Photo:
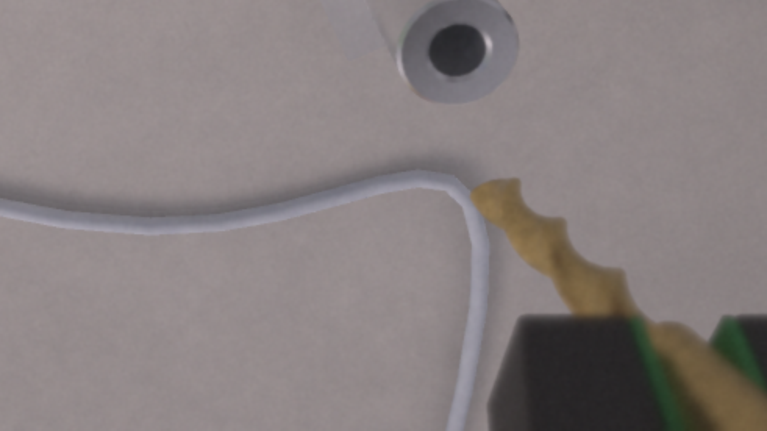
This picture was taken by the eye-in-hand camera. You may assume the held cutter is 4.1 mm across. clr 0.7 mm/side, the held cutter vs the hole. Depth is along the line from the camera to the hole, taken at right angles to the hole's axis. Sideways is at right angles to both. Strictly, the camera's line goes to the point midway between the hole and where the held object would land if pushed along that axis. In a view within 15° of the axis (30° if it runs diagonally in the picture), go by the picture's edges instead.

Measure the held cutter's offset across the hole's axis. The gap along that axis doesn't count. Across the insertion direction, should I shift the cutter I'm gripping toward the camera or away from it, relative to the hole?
I should shift it toward the camera.

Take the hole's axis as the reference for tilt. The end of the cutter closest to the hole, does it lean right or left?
It leans left.

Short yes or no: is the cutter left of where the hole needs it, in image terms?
Yes

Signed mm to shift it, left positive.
-3.4 mm

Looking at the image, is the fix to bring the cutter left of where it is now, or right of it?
The fix is to bring it right.

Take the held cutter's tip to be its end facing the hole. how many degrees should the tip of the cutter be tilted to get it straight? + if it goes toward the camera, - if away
+11.5°

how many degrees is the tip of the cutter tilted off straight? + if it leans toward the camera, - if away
-11.5°
